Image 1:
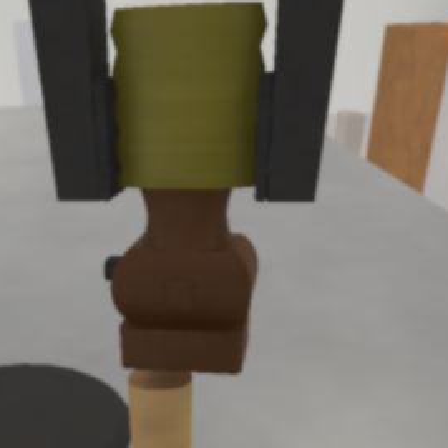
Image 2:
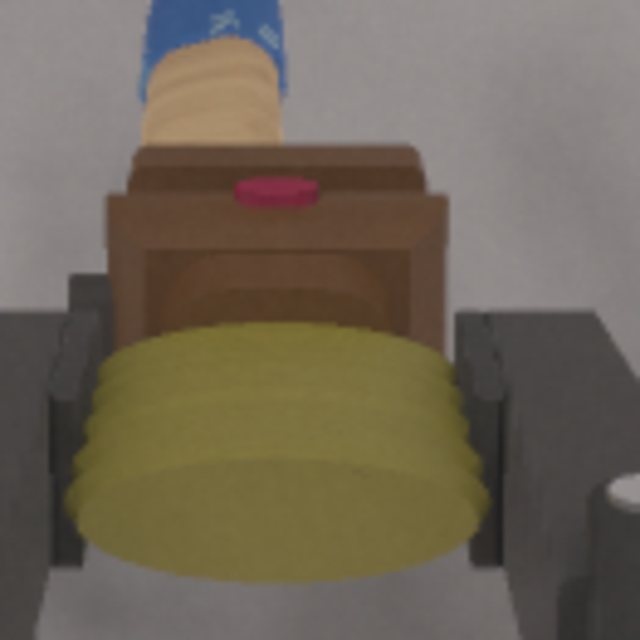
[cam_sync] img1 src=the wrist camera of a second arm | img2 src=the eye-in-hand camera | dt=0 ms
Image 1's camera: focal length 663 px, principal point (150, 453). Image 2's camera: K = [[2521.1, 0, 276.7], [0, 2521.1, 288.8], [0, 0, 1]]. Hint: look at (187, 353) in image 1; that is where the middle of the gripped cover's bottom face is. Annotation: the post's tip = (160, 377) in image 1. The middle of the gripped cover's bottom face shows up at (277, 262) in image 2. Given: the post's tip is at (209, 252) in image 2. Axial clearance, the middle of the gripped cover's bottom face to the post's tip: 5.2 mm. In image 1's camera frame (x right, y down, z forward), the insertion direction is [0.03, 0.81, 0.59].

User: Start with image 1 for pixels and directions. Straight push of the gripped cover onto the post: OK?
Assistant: Not yet. Tilt the gripped cover's back end 6 degrees toward the camera, pivoting on its leading end. Turn it 14 degrees counterclockwise, as seen from its back end. Move the gripped cover 0.55 cm left. Then push it straight on.

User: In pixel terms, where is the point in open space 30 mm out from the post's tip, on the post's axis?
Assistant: (156, 227)

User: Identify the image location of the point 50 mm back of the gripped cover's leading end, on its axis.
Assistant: (187, 58)

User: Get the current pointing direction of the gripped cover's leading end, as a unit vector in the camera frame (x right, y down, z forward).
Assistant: [0.03, 0.86, 0.50]

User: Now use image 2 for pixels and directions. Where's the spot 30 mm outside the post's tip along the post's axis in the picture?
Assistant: (206, 402)

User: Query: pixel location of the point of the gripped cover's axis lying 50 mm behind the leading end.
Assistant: (277, 479)

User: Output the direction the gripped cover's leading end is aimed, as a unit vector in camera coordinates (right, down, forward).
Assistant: [0.00, -0.27, 0.96]

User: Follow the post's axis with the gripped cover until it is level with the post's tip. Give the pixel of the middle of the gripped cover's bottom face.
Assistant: (276, 239)

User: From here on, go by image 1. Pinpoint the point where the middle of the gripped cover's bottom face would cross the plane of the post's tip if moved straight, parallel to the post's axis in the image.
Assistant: (187, 376)

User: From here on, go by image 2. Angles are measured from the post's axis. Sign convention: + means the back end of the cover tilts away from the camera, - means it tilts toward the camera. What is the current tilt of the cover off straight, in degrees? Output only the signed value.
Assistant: -6

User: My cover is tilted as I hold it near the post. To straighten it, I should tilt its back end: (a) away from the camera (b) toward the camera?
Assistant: a

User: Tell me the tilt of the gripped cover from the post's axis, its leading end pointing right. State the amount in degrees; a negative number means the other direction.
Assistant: 1

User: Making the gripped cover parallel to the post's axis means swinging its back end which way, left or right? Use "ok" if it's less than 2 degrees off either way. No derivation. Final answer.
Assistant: ok
